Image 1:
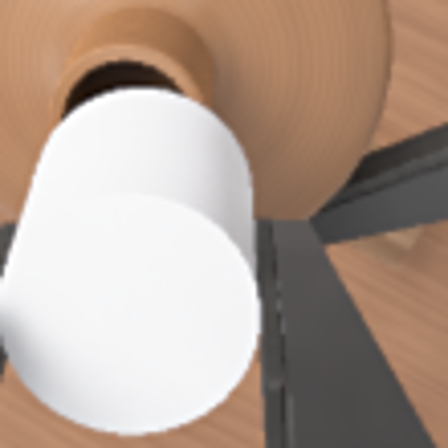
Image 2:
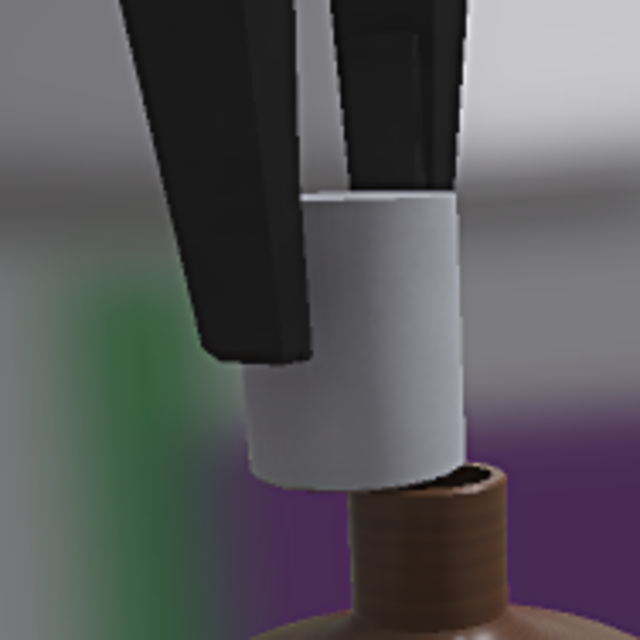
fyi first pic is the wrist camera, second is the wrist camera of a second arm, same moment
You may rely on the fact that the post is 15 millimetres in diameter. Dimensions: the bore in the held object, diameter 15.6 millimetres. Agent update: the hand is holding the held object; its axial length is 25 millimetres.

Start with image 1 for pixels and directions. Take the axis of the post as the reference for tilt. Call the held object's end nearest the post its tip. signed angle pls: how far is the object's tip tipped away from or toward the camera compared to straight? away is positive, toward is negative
+2°

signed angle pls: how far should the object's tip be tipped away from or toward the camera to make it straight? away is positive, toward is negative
-2°

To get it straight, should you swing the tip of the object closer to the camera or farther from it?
closer

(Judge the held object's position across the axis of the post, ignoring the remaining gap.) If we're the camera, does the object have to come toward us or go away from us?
toward us

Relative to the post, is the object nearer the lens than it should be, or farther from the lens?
Farther

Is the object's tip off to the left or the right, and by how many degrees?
The left, 3°

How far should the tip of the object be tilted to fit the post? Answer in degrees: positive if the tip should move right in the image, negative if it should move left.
+3°

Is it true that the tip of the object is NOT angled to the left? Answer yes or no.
no

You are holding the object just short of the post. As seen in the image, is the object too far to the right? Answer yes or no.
Yes

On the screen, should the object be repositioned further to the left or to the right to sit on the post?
It should be repositioned further to the left.

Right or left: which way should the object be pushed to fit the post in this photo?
It should be pushed to the left.
